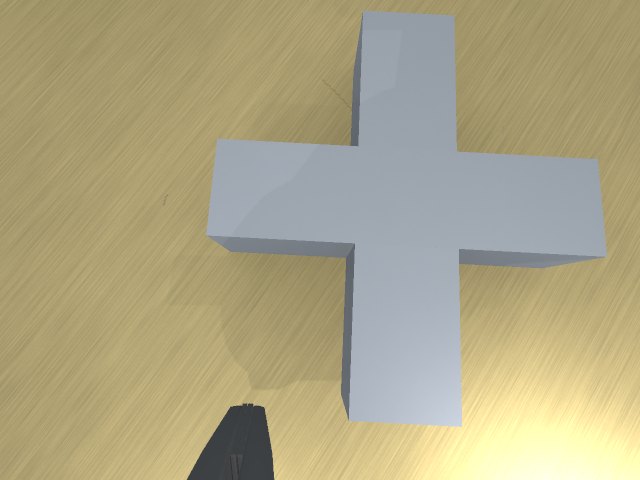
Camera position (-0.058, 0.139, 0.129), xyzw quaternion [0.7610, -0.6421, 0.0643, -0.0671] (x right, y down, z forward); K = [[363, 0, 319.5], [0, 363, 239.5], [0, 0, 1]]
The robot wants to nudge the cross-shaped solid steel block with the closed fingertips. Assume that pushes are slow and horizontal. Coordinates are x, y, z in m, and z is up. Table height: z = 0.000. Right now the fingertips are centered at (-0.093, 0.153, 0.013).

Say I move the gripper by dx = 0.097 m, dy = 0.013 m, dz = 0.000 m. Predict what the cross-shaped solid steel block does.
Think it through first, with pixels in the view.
The push goes from (249, 417) to (268, 113).
In the view, it goes mostly up.
The center of mass is at (395, 210).
The push's line passes left of the center of mass.
Pushing up, left of the center of mass, turns it clockwise.
Answer: It slides, and turns clockwise by about 40° (seen from above).

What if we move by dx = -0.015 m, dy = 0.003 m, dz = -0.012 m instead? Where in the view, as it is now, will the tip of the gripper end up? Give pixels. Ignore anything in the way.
(237, 453)

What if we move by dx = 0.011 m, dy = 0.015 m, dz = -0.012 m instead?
(217, 364)

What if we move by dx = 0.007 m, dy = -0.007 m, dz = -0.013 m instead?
(280, 387)
